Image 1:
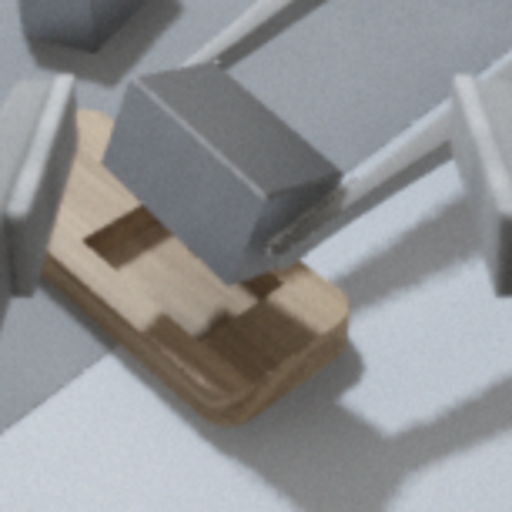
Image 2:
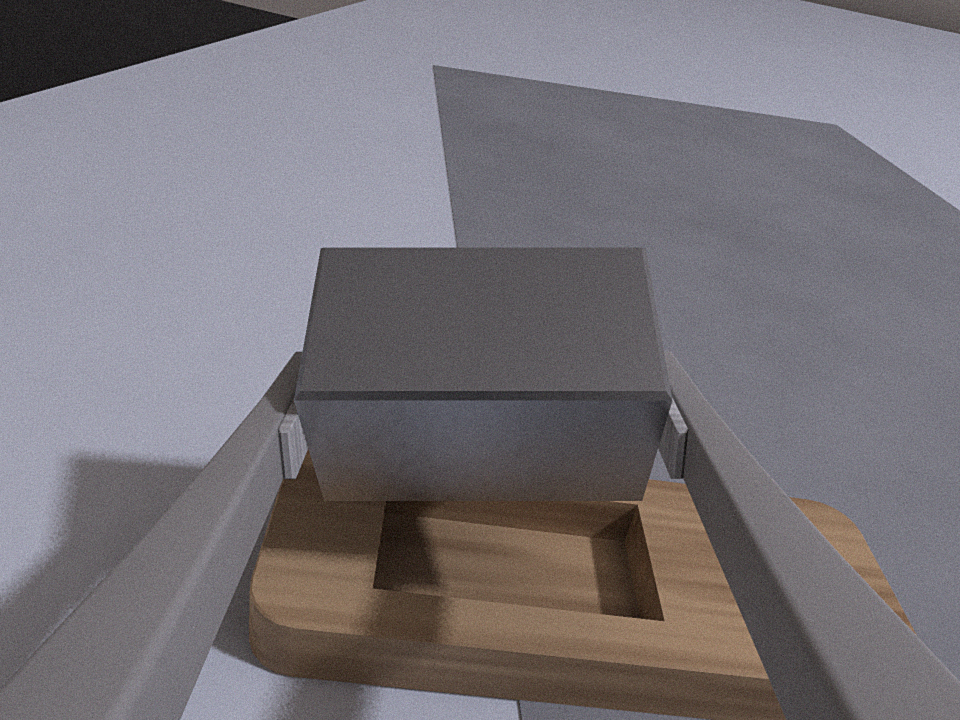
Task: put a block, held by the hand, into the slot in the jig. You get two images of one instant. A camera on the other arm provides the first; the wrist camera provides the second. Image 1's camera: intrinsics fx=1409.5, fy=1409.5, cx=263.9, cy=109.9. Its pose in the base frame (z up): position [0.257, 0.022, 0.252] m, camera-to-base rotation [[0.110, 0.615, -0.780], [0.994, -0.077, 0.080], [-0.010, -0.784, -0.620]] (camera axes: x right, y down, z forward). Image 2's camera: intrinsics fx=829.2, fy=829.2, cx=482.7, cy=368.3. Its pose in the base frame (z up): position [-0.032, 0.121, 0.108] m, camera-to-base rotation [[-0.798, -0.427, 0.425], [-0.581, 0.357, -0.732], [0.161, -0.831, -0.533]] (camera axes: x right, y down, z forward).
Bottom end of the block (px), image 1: [202, 212]
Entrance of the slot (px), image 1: [180, 261]
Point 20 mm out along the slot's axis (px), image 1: [176, 200]
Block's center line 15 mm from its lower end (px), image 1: [222, 161]
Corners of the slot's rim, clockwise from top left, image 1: [79, 240], [163, 191], [284, 283], [199, 341]
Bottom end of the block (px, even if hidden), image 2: [483, 427]
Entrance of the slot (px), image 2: [517, 542]
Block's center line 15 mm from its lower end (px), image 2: [483, 365]
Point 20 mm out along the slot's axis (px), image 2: [541, 449]
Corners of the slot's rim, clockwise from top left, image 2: [389, 473], [637, 504], [664, 621], [372, 588]
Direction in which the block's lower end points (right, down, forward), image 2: [0.00, 0.62, 0.78]
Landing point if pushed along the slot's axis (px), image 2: [461, 535]
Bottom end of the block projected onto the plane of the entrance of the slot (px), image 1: [205, 282]
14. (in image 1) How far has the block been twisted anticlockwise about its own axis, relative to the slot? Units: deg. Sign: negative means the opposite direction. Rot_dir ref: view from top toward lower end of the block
2
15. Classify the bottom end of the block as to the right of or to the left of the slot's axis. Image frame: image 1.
Right
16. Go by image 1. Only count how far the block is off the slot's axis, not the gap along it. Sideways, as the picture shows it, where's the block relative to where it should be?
Too far right
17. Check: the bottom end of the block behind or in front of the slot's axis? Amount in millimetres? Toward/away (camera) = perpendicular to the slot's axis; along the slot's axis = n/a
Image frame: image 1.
8 mm in front
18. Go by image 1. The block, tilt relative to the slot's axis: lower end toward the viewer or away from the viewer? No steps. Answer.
Toward
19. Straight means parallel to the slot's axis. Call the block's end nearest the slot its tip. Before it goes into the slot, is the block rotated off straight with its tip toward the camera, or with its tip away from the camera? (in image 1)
It's rotated with its tip toward the camera.
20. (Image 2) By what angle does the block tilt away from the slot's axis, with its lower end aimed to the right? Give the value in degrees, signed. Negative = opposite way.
6
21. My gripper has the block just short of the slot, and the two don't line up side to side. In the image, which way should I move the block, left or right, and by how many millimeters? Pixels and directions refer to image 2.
Right, 9 mm
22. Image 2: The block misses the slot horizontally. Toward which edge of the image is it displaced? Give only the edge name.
left
